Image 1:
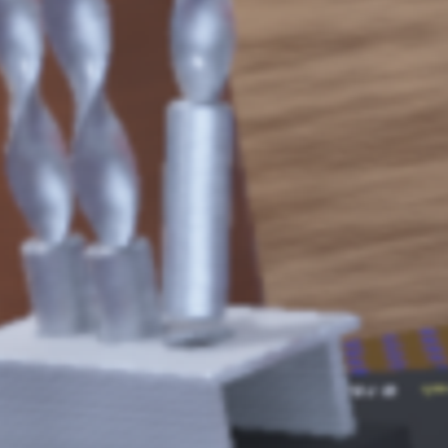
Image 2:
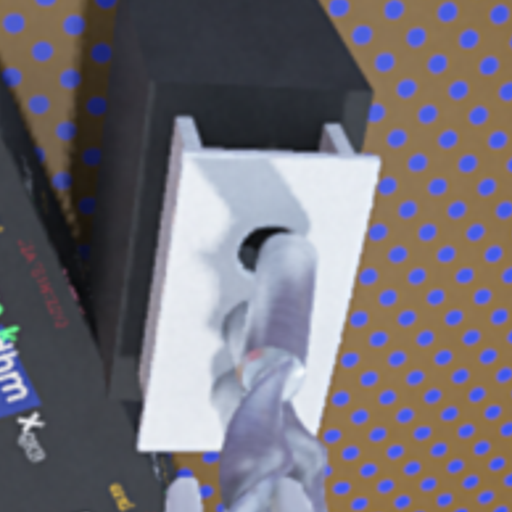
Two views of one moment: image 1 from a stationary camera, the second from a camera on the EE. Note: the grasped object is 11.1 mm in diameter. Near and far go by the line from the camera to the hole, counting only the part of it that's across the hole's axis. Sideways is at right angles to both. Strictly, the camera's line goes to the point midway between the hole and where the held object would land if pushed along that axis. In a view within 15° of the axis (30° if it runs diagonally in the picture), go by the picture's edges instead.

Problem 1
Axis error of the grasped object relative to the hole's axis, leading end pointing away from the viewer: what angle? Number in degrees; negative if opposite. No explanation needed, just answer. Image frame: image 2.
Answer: 7
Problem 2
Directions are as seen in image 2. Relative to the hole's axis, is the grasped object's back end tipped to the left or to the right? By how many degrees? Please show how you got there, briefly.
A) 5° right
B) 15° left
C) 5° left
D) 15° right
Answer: Leading end at (289, 256)
50 mm back along its center line: (261, 429)
If it were straight, that would be at (356, 436)
The difference has a component of 86.5 px to the left
At about 6.61 px/mm, that's 86.5 / 6.61 = 13.1 mm
Its back end leans asin(13.1 / 50) = 15° that way, so its leading end points to the right
Answer: B
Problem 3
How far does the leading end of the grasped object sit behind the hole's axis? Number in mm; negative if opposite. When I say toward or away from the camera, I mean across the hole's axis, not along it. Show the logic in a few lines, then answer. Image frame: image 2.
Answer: Image 2: leading end at (289, 256), hole at (268, 254)
Image 1: leading end at (193, 321), hole at (199, 338)
Let g be the gap along the axis, d the offset away from image 2's camera, and s the offset to the right in image 2
s ≈ 3.4 mm
In image 2 it looks 1.6 mm out along the axis: 0.58 g + 0.81 d - 0.01 s = 1.6
In image 1 it looks 3.0 mm out along the axis: 0.97 g + 0.08 d - 0.21 s = 3.0
Solving: g = 3.9 mm, d = -0.8 mm
Answer: -0.8
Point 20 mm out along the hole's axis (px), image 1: (179, 225)
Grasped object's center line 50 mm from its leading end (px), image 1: (203, 27)
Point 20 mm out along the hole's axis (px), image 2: (291, 317)
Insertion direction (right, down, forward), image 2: [-0.05, -0.45, 0.89]
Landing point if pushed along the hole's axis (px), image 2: (285, 244)
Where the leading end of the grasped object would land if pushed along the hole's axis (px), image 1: (197, 343)
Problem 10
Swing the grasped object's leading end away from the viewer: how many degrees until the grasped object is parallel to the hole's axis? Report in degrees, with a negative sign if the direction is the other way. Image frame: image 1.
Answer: 12
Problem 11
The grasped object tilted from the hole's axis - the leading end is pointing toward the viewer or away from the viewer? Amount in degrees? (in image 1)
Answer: Toward, 12°
